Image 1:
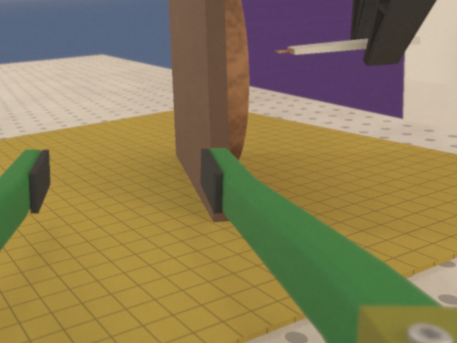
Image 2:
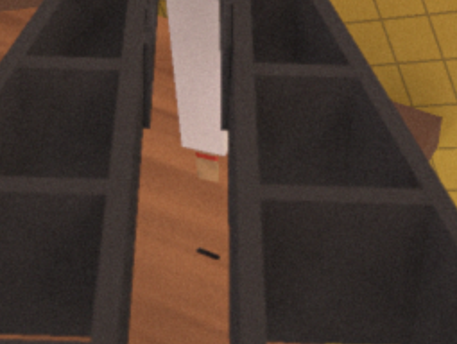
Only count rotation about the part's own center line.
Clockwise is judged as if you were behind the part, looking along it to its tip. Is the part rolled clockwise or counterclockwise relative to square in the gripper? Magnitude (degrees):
clockwise, 22.6 deg
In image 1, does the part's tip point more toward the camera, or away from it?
toward
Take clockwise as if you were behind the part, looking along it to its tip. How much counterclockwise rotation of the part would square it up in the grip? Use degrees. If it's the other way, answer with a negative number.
22.6
